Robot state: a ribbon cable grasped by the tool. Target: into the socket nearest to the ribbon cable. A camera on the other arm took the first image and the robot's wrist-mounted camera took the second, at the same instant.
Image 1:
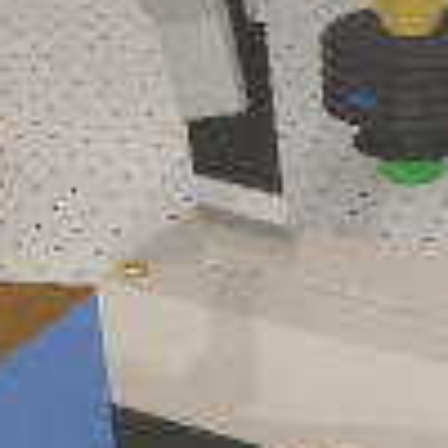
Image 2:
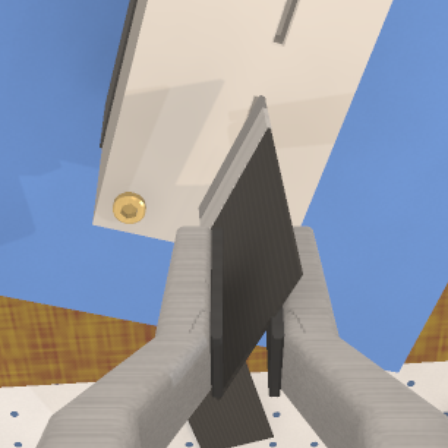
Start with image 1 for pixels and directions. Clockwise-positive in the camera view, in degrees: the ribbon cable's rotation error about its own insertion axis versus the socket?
9°

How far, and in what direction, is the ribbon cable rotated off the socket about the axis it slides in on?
9 degrees clockwise

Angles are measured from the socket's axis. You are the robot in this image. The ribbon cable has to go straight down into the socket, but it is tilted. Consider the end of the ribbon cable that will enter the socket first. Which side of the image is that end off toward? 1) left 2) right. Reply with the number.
2

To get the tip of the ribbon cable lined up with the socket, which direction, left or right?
left

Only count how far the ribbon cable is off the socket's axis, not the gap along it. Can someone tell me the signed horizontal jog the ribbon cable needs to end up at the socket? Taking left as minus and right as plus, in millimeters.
-5.2 mm

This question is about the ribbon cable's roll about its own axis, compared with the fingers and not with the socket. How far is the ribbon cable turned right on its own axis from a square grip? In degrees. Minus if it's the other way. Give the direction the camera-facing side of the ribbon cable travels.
-26

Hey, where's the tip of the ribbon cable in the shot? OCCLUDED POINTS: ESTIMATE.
[243, 230]

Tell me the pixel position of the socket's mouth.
[218, 265]

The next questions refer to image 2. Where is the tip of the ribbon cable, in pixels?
[230, 154]

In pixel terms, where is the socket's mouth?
[238, 159]

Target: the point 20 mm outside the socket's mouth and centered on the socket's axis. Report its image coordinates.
[246, 223]

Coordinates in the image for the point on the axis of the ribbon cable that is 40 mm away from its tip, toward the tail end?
[254, 318]

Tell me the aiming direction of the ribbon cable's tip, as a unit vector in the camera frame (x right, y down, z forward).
[-0.08, -0.63, 0.77]

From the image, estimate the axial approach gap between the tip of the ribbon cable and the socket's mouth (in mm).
7.0 mm

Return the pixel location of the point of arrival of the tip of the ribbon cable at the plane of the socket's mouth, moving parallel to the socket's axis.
[227, 134]

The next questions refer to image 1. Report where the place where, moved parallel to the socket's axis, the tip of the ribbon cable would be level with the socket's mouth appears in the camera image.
[245, 263]

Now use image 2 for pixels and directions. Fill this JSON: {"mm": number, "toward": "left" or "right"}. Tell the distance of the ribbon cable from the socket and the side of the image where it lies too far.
{"mm": 1.2, "toward": "left"}

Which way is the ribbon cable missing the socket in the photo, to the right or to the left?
It's missing it to the left.

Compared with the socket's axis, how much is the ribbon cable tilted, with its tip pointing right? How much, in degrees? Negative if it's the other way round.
-1
